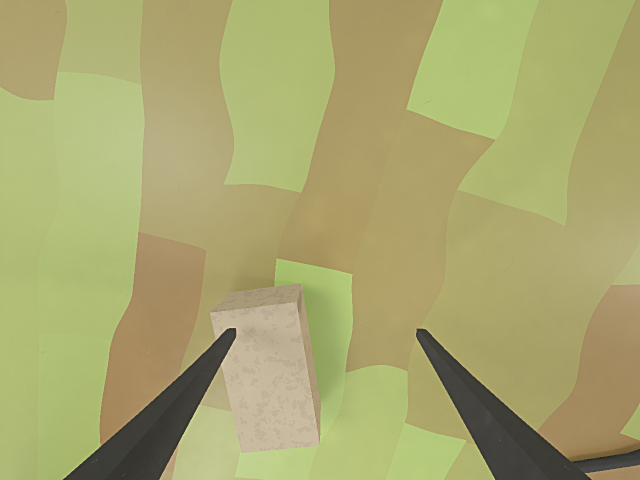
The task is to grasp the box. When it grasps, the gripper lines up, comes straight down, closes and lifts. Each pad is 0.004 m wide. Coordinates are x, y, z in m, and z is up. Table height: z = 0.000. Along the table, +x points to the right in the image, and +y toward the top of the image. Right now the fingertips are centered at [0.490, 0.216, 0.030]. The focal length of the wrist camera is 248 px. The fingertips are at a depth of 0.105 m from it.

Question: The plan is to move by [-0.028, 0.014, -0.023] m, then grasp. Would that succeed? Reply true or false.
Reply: false
